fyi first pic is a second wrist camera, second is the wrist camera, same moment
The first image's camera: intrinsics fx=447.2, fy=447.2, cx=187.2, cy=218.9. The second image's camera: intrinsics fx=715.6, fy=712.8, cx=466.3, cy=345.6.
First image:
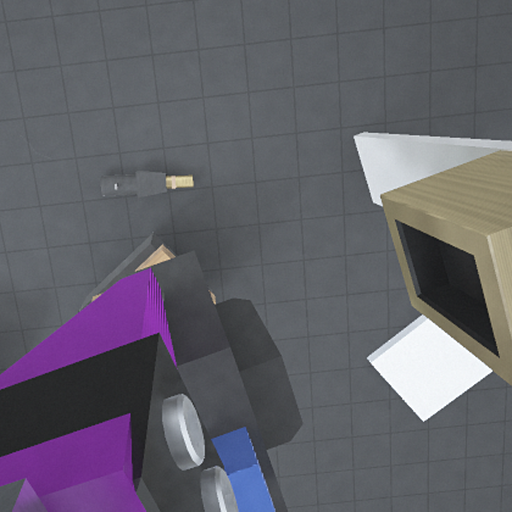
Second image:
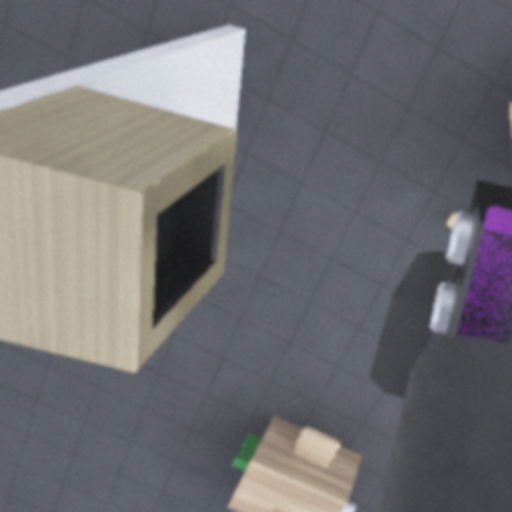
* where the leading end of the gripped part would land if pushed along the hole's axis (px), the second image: (176, 254)
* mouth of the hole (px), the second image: (190, 241)
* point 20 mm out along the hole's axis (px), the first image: (361, 307)
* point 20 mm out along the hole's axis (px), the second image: (286, 266)

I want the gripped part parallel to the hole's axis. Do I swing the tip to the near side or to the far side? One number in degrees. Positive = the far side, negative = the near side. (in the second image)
-3
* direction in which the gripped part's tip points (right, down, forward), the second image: [-0.95, -0.31, -0.02]
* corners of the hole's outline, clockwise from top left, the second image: (158, 218), (223, 168), (215, 259), (154, 323)

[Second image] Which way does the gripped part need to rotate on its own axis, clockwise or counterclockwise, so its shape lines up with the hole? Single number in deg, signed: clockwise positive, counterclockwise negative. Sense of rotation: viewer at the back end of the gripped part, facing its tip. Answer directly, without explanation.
-4
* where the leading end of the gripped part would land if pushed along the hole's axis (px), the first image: (458, 291)
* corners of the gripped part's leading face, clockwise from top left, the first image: (250, 300), (281, 355), (303, 423), (268, 356)
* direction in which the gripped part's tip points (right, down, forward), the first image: [0.94, -0.33, 0.01]
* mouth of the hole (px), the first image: (440, 279)
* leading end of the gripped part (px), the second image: (394, 310)
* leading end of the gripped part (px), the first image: (274, 356)

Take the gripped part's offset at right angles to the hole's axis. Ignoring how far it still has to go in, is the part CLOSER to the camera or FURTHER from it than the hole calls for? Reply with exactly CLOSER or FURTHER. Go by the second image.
CLOSER

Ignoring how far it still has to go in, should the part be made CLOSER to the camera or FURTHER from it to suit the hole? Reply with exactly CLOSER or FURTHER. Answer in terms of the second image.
FURTHER
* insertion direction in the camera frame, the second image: [-0.97, -0.25, -0.07]
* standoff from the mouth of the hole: 44 mm

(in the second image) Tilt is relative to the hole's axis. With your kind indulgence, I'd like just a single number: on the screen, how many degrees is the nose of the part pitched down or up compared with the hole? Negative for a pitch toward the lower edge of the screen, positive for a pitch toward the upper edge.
+4°

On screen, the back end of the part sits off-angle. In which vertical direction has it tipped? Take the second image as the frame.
Down
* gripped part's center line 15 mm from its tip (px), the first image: (213, 377)

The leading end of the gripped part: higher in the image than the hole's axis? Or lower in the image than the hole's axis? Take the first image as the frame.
lower

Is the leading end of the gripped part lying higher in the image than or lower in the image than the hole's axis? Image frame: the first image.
lower
